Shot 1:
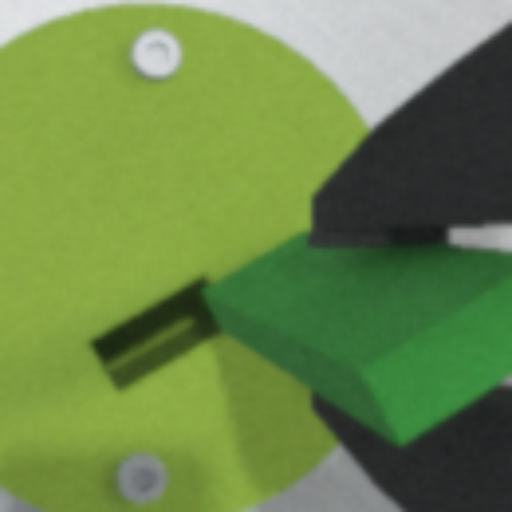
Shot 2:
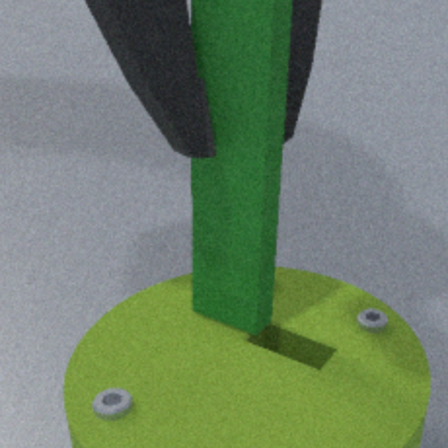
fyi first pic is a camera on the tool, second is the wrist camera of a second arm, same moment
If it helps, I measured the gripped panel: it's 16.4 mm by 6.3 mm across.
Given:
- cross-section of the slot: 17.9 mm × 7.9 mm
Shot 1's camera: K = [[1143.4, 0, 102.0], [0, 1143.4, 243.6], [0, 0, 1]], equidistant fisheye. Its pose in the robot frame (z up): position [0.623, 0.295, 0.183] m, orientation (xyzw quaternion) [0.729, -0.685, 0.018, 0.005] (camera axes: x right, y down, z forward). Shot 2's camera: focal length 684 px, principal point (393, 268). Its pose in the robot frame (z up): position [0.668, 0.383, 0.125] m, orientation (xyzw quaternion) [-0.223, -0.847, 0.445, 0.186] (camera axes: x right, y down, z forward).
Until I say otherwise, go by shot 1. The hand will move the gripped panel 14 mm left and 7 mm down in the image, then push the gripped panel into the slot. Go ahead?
Not yet. Swing the gripped panel's back end 3° up in the image, pivoting on its tip. Then make that move, and push it straight in.
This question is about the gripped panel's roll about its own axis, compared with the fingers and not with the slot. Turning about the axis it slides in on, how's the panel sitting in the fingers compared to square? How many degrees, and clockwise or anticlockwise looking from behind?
30 degrees anticlockwise
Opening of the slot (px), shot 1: (161, 334)
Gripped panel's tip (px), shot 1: (263, 280)
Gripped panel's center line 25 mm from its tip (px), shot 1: (309, 295)
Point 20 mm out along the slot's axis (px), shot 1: (176, 345)
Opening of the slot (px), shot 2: (291, 343)
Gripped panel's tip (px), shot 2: (231, 316)
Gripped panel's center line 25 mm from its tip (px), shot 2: (235, 214)
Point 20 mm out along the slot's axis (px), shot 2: (295, 264)
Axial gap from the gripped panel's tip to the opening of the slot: 0 mm
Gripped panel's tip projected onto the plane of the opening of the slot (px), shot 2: (231, 318)
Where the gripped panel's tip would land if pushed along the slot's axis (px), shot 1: (263, 280)
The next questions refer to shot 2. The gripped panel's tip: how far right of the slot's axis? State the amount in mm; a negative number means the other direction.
-13
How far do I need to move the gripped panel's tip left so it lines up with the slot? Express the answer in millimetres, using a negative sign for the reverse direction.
-13
